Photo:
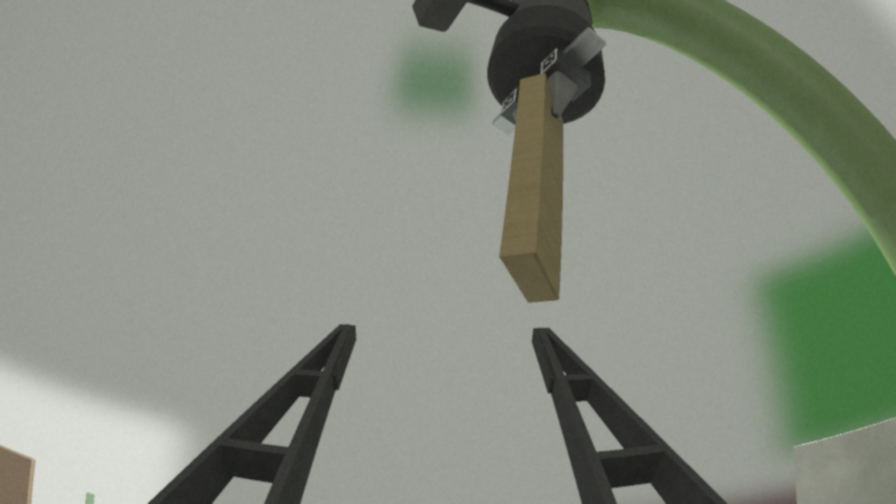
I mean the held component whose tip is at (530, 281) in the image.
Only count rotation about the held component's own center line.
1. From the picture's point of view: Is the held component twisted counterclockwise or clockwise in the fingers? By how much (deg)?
32° clockwise
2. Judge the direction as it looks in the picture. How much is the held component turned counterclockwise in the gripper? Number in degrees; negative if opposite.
-32
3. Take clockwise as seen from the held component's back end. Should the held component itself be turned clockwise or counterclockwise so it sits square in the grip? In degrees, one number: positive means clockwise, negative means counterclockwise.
32
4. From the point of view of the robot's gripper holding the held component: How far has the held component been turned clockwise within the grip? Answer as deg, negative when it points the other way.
-32
